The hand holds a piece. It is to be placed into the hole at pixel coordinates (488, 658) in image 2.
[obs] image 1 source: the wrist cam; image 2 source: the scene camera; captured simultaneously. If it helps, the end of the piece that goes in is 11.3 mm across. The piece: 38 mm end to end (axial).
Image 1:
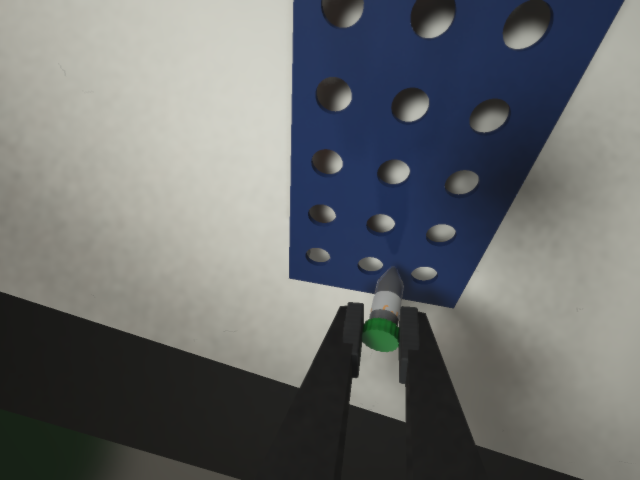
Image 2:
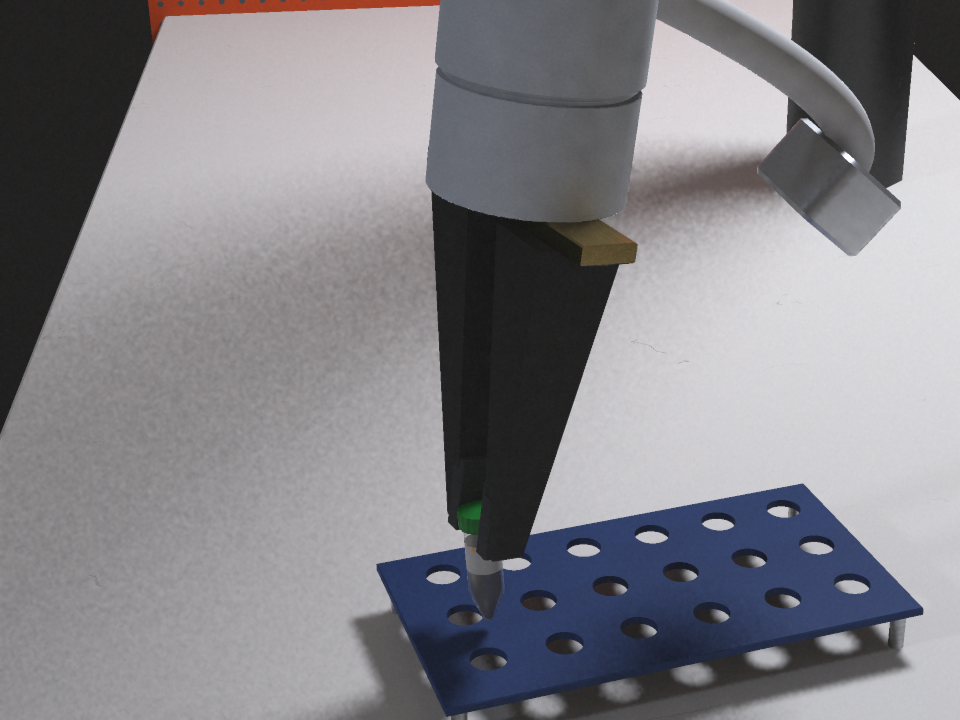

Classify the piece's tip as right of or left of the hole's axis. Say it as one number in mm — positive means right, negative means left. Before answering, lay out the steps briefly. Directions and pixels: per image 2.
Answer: Tip at (489,619), hole at (488,658)
Gap along the axis ≈ 3.6 mm
Pushed straight in, it lands at (489,628)
Its miss has a component of 1.7 px right
Scale that way ≈ 3.19 px/mm
Offset = 1.7 / 3.19 = 0.5 mm
=> 0.5
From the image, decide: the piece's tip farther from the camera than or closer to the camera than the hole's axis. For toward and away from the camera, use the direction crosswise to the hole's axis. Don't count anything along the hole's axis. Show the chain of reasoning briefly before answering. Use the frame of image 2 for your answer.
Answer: Image 2: tip at (489,619), hole at (488,658)
Image 1: tip at (393,268), hole at (424,275)
Let g be the gap along the axis, d the offset away from image 2's camera, and s the offset to the right in image 2
s ≈ 0.5 mm
In image 2 it looks 12.4 mm out along the axis: 0.81 g + 0.59 d = 12.4
In image 1 it looks -3.9 mm out along the axis: 0.73 g - 0.39 d - 0.56 s = -3.9
Solving: g = 3.6 mm, d = 16.1 mm
=> farther
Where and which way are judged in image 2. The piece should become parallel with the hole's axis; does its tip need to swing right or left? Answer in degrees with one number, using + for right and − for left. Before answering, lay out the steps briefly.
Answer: Tip at (489,619)
30 mm back along its center line: (481,533)
If it were straight, that would be at (487,538)
The difference has a component of 5.0 px left
At about 3.23 px/mm, that's 5.0 / 3.23 = 1.5 mm
Its back end leans asin(1.5 / 30) = 3° that way, so its tip points right
=> -3
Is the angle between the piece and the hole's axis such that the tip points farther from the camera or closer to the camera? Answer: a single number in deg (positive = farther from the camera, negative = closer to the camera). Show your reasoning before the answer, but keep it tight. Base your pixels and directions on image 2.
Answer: If it were straight, the piece would be seen about 55° from end-on
It's seen about 61° from end-on
Its back end leans 61 - 55 = 6° farther from the camera, so its tip points closer to the camera
=> -6
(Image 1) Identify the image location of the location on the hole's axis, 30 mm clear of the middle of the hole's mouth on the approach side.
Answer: (427,331)
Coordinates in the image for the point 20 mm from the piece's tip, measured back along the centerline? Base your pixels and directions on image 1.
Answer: (386,302)
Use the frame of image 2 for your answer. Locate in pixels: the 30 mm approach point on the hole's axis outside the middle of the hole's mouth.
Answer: (486,577)
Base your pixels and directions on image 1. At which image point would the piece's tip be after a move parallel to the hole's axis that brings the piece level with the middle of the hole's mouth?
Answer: (393,262)
